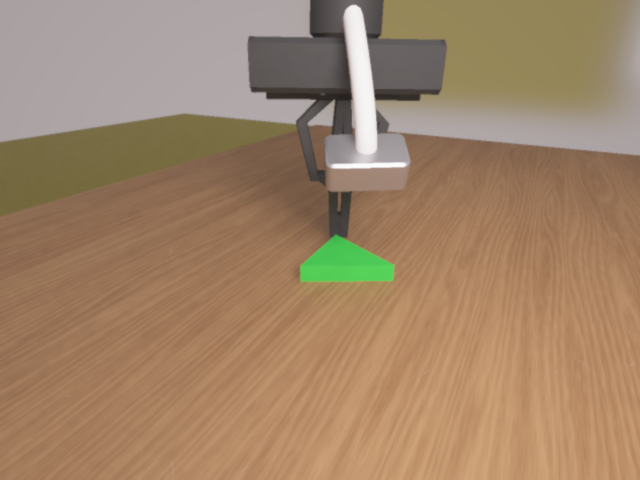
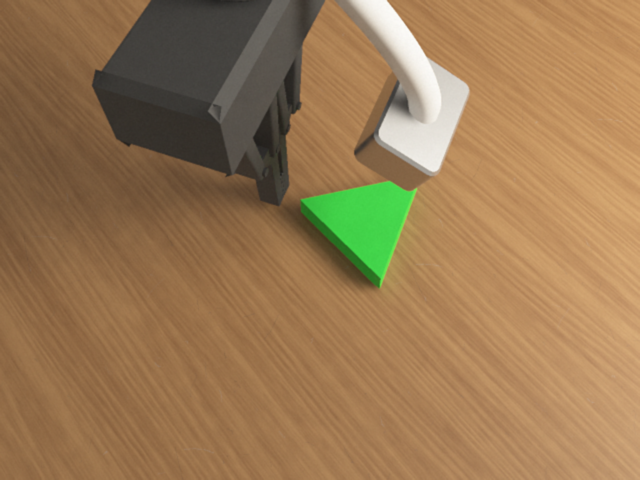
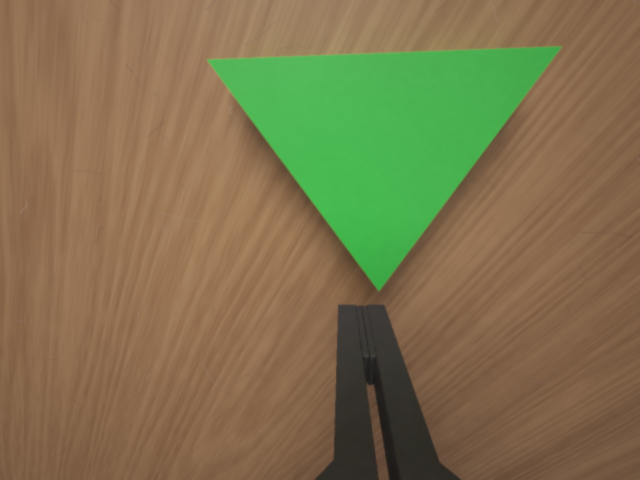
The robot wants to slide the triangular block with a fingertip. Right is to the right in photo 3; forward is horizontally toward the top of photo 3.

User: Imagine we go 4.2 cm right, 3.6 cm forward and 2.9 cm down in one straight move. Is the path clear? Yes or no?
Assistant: No
